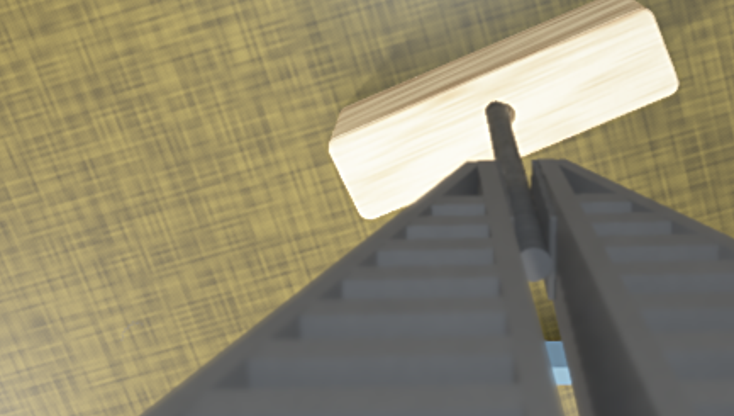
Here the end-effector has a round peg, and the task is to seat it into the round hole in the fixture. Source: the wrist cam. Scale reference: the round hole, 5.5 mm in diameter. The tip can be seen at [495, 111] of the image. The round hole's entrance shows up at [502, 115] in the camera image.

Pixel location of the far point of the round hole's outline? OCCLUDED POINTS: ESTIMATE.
[506, 128]
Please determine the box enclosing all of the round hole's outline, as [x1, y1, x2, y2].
[489, 102, 516, 128]
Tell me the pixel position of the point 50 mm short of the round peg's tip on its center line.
[525, 230]
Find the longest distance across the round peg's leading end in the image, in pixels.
23 px
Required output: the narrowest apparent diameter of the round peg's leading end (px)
22 px
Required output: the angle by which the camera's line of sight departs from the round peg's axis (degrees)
18°
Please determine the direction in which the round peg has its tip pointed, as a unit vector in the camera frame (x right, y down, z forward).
[-0.01, -0.21, 0.98]
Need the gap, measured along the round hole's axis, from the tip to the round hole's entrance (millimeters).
10.3 mm
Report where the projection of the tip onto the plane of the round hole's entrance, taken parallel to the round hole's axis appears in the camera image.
[491, 96]
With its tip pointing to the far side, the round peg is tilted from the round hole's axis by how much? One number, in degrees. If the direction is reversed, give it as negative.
0
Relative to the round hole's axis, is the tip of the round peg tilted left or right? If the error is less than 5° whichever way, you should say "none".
none
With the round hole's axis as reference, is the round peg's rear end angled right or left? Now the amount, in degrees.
left, 1°
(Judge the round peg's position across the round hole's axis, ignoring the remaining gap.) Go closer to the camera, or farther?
Farther.
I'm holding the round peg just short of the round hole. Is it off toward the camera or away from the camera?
It's off toward the camera.
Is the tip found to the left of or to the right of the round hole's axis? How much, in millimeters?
left, 1.0 mm
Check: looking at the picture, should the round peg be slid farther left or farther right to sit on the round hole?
Farther right
